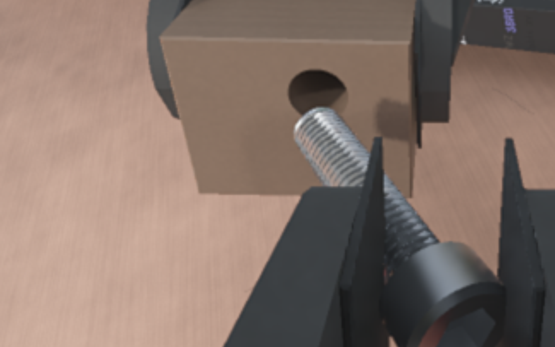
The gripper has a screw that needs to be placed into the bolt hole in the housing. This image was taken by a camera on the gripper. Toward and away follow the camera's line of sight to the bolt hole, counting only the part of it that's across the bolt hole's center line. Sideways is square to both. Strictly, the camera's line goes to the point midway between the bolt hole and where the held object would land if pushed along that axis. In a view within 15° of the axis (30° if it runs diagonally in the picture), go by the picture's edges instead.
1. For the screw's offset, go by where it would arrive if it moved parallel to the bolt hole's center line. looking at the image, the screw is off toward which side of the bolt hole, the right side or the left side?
the right side

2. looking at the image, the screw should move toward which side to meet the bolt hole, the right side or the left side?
the left side

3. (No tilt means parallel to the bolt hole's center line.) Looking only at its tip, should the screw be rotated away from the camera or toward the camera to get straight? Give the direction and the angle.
Toward the camera, 12.4°

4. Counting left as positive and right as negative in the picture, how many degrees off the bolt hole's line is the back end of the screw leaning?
-27.1°
